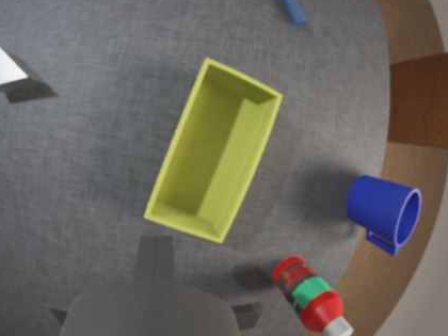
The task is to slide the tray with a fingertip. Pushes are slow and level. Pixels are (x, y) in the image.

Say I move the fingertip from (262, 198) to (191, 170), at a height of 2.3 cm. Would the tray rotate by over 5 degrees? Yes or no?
Yes
